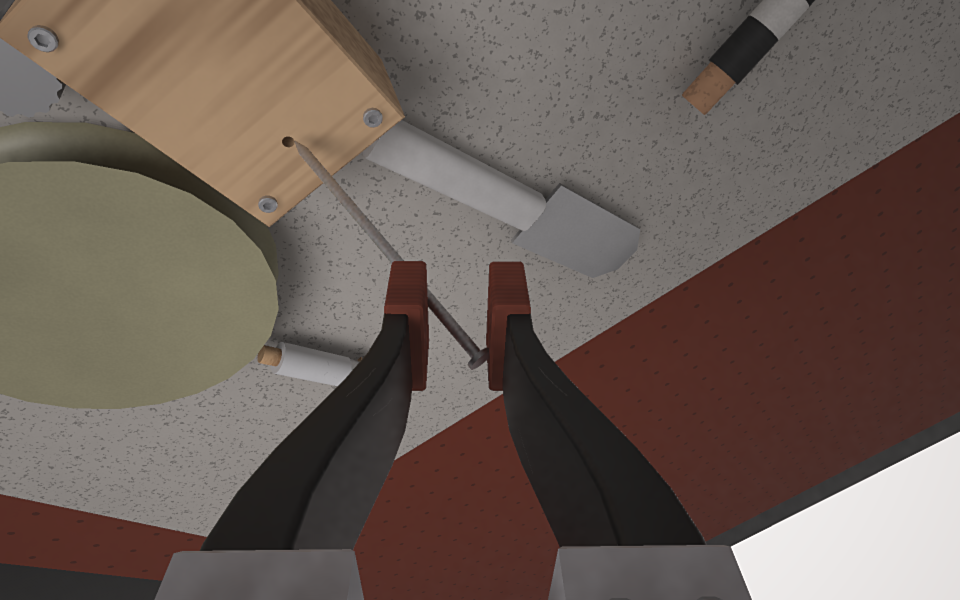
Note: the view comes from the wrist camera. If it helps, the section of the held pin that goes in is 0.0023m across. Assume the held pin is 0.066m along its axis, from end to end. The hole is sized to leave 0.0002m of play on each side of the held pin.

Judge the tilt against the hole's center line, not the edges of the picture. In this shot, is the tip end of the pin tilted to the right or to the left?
It's tilted to the left.
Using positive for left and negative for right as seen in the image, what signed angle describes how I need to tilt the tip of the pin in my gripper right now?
-25.0°
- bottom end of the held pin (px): [295, 141]
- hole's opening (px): [288, 141]
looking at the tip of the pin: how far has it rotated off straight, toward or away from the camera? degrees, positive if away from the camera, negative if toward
-13.4°
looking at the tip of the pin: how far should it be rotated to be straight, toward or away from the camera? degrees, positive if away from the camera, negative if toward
+13.4°
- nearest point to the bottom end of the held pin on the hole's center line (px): [289, 147]
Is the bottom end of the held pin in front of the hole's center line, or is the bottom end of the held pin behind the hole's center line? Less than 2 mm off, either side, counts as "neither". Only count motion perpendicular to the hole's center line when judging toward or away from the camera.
neither
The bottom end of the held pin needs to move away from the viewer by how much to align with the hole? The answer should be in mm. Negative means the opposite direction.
+1.4
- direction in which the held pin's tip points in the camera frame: [-0.63, -0.71, 0.32]
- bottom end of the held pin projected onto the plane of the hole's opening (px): [294, 136]
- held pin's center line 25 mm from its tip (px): [357, 215]
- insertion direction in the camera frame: [-0.28, -0.70, 0.66]
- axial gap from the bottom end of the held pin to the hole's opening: 2.3 mm
